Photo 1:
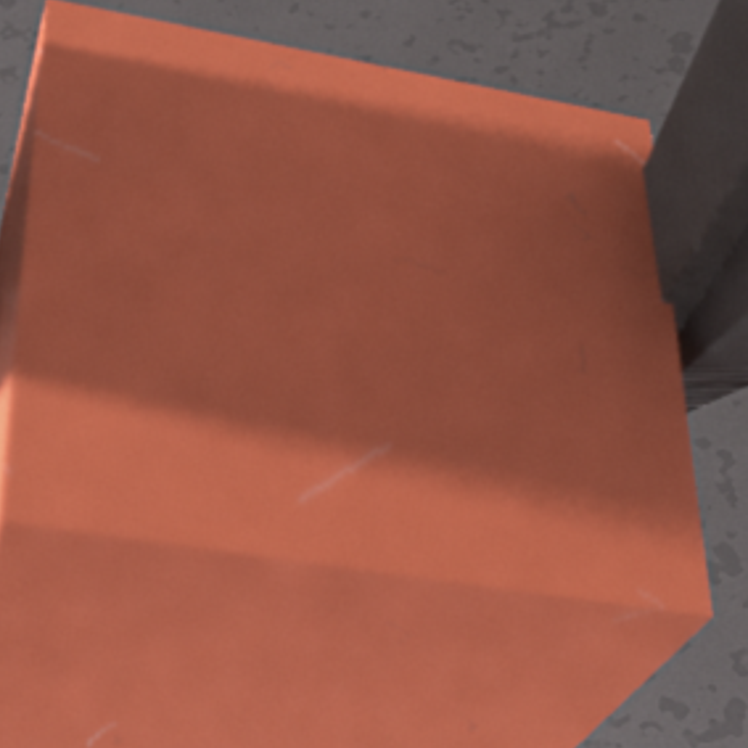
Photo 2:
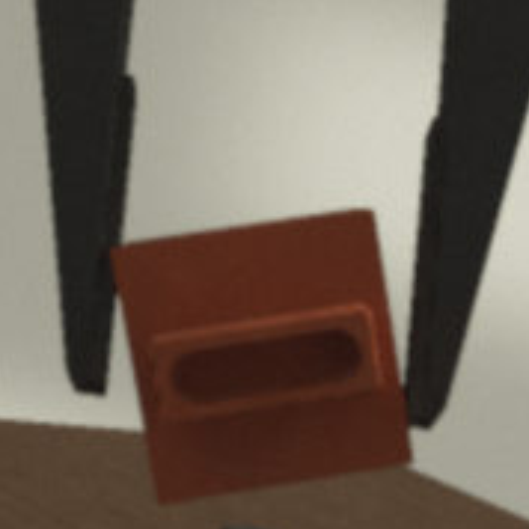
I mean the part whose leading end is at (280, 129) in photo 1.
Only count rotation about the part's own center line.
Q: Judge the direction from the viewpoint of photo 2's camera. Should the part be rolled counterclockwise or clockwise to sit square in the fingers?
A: Clockwise
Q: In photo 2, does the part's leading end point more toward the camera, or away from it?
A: Toward
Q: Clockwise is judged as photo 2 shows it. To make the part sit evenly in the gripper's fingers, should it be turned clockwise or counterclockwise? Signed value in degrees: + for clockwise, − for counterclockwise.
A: 15
